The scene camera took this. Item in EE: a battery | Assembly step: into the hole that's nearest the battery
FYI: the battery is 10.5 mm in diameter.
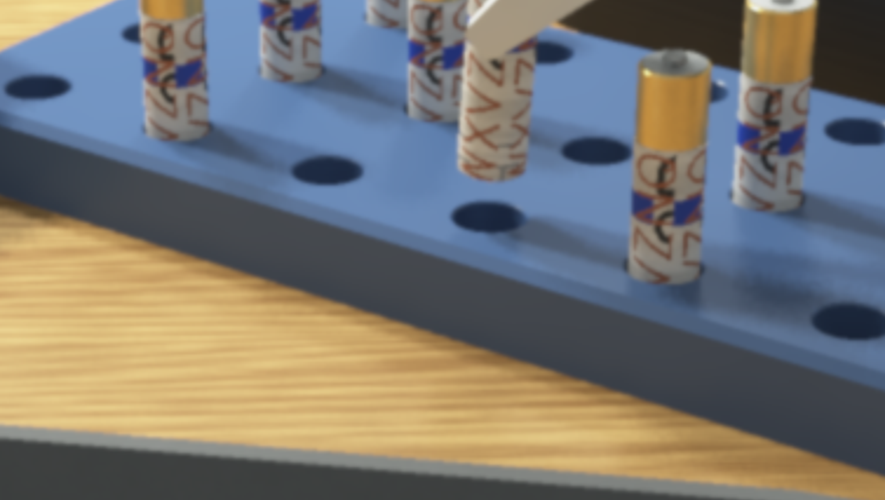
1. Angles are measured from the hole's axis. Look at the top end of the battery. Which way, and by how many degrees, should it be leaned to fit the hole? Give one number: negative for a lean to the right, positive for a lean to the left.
+3°
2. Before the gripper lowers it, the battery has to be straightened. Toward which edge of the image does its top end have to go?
Left
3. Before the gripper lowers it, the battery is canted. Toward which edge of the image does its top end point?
Right
